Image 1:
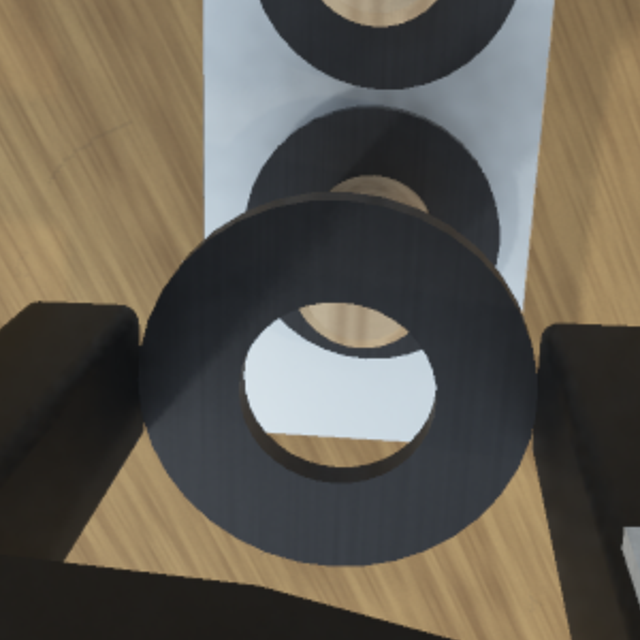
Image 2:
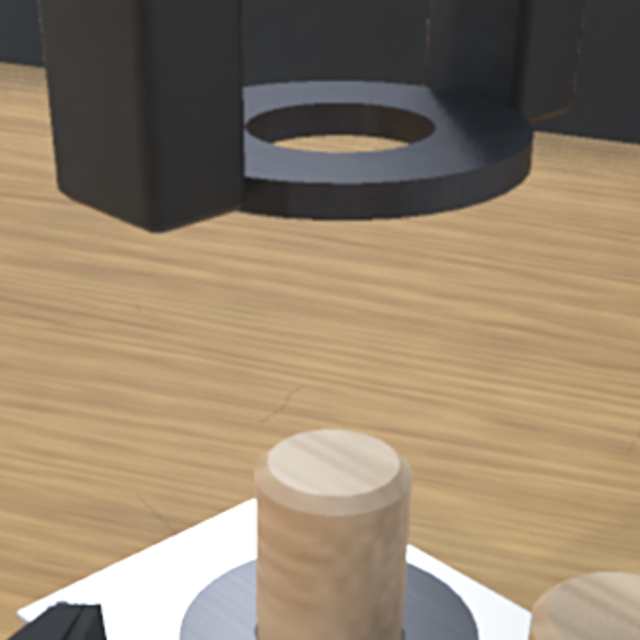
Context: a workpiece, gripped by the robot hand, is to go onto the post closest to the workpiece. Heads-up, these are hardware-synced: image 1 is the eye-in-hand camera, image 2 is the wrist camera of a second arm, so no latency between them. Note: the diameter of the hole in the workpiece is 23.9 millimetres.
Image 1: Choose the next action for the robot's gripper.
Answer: Tilt the workpiece's back end 2 deg towards the camera, pivoting on its leading end. Then slide it straight on.
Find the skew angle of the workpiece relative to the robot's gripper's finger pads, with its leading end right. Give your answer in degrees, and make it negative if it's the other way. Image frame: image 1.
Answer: 0
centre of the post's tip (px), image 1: (361, 284)
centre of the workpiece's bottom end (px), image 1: (340, 381)
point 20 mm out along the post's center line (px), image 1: (353, 322)
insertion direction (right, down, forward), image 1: [0.02, -0.34, 0.94]
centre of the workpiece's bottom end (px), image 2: (340, 160)
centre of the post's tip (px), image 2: (333, 461)
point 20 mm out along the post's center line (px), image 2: (337, 335)
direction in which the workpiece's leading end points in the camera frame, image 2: [-0.01, 0.84, 0.55]
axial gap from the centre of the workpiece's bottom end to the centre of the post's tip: 44 mm
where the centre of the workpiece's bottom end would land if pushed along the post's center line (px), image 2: (333, 461)
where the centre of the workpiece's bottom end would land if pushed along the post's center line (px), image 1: (361, 284)
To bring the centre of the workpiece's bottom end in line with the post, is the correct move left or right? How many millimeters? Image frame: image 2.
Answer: 0 mm
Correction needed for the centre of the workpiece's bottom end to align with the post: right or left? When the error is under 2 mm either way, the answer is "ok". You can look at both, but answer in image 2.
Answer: ok
